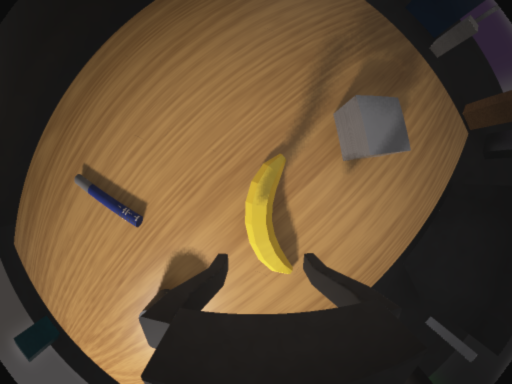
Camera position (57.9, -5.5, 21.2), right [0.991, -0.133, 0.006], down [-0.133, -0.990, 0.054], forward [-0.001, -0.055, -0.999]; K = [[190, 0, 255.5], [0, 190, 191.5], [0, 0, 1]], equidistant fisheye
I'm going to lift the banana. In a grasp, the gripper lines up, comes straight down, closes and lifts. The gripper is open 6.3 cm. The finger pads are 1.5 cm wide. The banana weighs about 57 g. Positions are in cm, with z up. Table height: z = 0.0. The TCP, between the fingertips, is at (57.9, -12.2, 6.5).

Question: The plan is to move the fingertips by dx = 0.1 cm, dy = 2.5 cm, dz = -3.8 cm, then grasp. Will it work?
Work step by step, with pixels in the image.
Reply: Open fingertips: (230, 223) and (293, 223)
Their height above the table: 2.7 cm
Way in: clear.
Between the pads: nothing. They close 0.2 cm short of it.
Answer: No
